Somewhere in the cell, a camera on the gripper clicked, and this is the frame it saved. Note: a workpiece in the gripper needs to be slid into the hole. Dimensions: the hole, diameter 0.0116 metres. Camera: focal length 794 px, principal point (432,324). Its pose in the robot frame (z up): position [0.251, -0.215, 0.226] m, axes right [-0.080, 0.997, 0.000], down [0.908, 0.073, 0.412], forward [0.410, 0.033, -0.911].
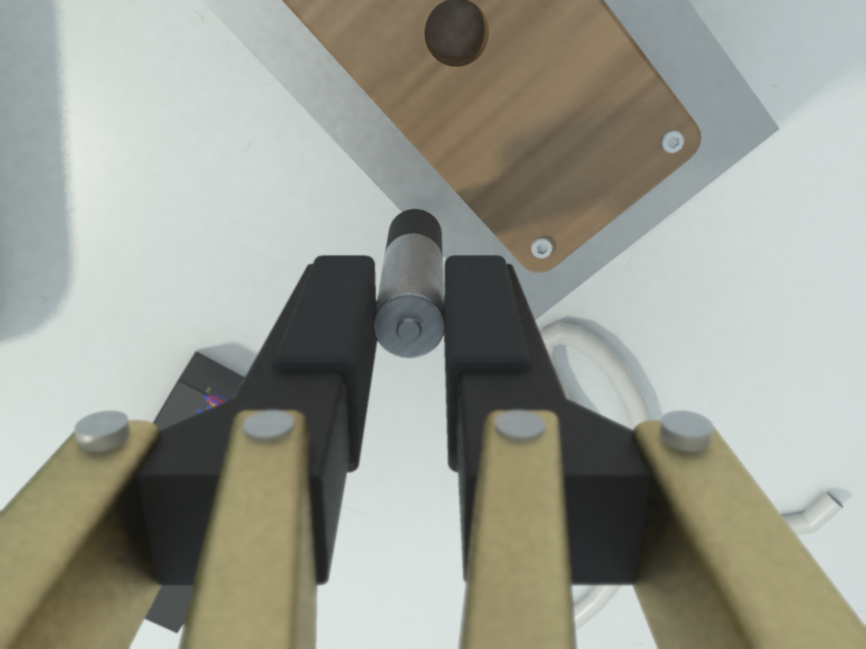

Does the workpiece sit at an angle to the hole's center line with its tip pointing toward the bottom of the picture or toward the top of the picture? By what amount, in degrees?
0°

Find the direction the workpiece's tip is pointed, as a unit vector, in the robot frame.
[0.00, 0.00, -1.00]

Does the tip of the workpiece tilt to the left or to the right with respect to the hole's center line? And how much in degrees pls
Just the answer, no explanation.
0°

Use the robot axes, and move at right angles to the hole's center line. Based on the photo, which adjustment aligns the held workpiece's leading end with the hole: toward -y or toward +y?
+y

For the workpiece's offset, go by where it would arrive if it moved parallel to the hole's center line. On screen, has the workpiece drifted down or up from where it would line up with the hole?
Down

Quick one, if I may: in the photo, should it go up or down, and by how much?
Up, 37 mm

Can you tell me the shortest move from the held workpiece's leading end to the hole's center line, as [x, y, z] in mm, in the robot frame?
[-37.4, 4.7, 0.0]

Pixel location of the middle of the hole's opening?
(456,33)

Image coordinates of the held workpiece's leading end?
(415,234)

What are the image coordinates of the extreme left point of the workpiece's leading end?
(389,234)

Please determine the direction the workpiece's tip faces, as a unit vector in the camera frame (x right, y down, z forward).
[0.00, -0.41, 0.91]

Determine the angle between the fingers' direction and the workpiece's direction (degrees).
0°

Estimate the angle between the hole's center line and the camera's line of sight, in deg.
4°

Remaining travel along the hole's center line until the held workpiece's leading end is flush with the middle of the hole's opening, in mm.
Hard to tell from nearly end-on: roughly 0 to 8 mm. A side view would help.

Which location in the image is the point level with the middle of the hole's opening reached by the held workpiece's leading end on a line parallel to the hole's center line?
(415,231)
